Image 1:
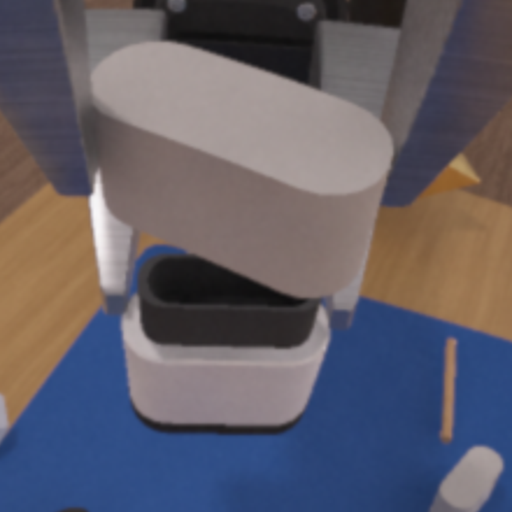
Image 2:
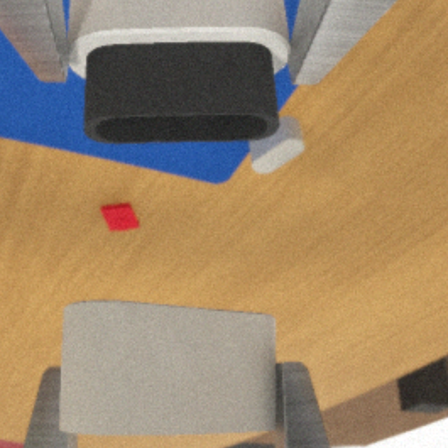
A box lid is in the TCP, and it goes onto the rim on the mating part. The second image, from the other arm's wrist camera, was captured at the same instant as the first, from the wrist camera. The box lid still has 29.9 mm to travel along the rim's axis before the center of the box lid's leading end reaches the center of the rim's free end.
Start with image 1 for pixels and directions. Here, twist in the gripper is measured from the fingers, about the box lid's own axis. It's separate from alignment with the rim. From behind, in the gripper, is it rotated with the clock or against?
with
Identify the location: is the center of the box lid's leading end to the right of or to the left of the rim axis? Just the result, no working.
Left
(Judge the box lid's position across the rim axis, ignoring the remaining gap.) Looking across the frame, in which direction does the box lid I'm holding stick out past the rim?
To the left.
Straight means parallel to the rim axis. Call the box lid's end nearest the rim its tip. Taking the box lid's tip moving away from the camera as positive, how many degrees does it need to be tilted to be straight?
2°
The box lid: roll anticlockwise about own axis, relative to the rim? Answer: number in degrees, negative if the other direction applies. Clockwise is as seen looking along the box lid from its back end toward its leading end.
-28
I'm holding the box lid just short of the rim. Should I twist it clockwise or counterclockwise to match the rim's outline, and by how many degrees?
Counterclockwise, 28 degrees.
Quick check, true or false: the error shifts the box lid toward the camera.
True
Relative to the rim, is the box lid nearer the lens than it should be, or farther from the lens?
Nearer
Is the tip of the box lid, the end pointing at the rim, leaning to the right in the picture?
Yes
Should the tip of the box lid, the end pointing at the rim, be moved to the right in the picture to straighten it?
No
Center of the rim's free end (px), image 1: (231, 281)
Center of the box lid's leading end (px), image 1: (230, 217)
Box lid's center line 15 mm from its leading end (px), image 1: (235, 138)
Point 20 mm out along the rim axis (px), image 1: (238, 210)
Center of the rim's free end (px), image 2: (181, 128)
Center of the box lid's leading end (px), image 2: (174, 314)
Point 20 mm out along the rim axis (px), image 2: (185, 244)
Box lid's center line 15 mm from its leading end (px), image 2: (173, 402)
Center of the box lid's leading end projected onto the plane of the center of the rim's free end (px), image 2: (171, 150)
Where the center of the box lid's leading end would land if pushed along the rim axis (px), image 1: (220, 326)
